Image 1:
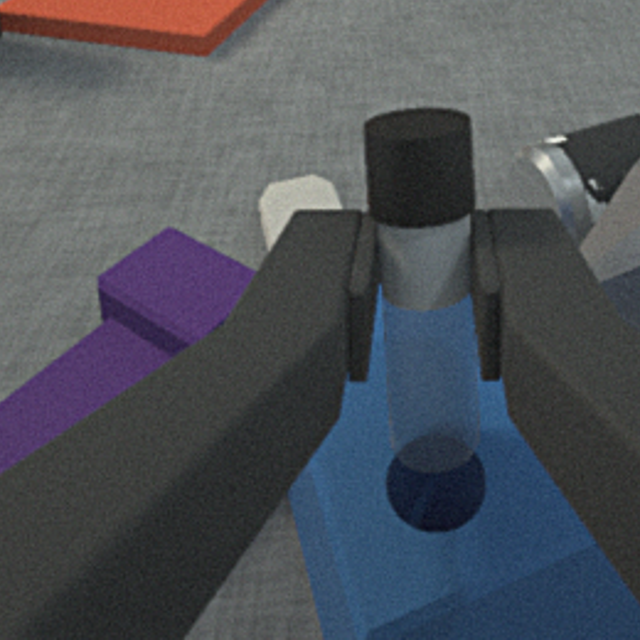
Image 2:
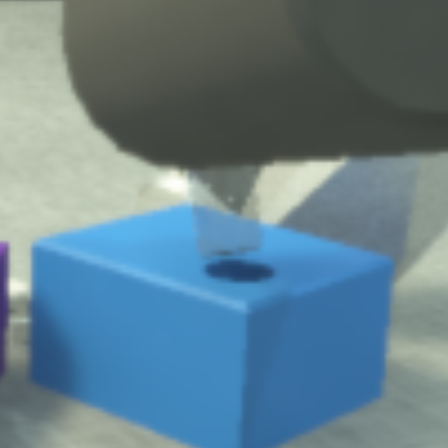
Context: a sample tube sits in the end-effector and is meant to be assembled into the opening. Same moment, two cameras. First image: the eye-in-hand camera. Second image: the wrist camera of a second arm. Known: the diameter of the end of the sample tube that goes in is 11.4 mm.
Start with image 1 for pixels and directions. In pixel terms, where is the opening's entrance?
[436, 481]
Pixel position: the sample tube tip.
[436, 443]
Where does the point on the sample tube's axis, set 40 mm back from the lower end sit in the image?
[417, 129]
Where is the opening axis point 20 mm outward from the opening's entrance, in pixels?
[437, 352]
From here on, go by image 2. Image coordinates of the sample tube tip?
[231, 252]
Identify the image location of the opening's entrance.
[238, 270]
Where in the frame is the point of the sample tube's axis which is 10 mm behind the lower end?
[223, 195]
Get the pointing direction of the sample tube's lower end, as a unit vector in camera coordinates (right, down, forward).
[0.13, 0.99, 0.02]
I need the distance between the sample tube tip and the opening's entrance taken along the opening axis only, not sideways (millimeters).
2.6 mm
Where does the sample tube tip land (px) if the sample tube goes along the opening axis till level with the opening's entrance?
[230, 266]
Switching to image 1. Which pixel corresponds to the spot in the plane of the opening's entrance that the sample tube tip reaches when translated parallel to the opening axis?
[435, 458]
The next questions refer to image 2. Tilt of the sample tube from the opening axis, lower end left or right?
Right
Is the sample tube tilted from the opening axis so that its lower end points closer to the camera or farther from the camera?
Closer
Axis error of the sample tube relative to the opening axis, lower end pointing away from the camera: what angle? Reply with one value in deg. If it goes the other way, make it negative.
-12
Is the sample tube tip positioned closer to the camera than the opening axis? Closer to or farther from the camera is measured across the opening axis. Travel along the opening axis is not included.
No
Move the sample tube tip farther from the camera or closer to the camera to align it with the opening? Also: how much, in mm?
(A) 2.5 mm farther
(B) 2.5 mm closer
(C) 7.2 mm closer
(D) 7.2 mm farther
B
